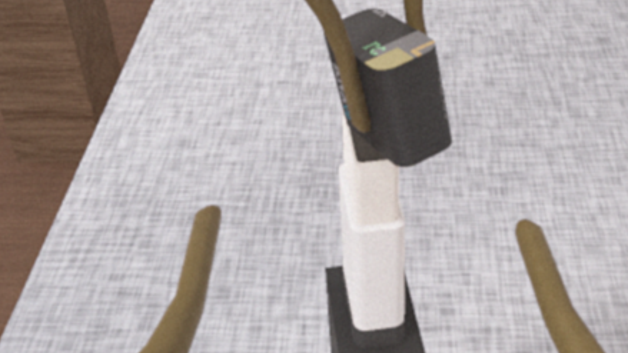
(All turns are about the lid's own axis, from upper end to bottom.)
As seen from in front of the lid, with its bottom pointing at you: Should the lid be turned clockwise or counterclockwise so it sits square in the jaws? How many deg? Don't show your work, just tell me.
Clockwise, 7°
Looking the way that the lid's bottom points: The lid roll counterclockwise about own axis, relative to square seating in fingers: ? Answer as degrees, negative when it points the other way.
-7
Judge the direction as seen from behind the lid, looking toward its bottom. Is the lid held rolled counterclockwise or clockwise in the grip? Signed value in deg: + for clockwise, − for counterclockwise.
7
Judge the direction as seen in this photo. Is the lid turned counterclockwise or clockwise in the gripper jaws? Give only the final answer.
Clockwise
